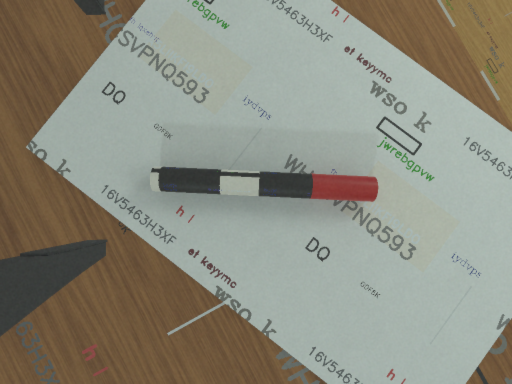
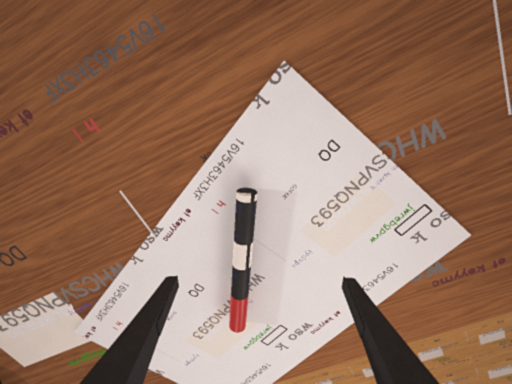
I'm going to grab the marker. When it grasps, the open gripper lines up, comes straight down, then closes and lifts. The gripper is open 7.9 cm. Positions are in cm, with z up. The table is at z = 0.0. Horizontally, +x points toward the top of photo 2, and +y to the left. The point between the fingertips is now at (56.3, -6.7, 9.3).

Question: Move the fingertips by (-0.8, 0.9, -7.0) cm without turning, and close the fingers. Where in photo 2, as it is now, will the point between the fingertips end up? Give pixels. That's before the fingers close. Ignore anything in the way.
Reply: (247, 222)

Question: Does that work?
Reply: No

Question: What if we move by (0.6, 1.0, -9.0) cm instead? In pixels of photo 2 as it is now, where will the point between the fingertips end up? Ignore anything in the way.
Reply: (246, 194)
